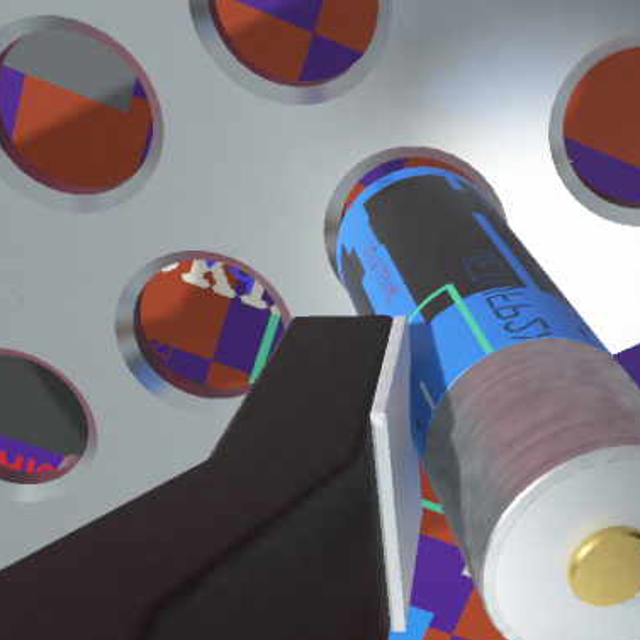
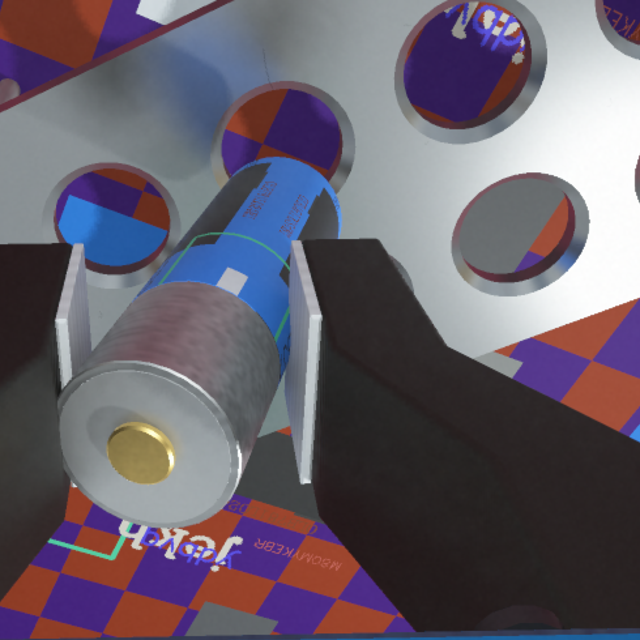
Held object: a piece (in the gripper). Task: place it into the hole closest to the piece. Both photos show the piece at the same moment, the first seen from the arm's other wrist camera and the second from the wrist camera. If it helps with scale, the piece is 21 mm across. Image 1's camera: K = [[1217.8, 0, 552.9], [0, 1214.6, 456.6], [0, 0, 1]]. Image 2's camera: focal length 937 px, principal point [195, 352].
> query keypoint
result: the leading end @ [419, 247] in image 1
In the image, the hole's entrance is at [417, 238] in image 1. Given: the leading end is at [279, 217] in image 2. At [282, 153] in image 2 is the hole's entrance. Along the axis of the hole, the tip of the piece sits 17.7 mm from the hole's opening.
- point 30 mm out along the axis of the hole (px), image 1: [395, 316]
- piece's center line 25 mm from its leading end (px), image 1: [468, 328]
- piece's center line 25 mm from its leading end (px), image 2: [244, 277]
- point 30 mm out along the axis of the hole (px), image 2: [301, 224]
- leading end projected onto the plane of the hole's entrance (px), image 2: [270, 176]
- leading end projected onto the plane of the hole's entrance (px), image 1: [429, 207]

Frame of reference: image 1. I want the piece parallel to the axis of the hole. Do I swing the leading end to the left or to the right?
right

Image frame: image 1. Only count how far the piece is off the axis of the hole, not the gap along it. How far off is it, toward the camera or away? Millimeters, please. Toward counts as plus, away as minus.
+4.9 mm

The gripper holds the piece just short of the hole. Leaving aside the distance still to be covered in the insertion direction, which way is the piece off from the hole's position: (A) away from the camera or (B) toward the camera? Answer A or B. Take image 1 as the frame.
B

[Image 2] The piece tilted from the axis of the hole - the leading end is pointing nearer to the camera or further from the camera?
further

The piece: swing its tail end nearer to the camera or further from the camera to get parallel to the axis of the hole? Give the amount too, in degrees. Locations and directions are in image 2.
8° further
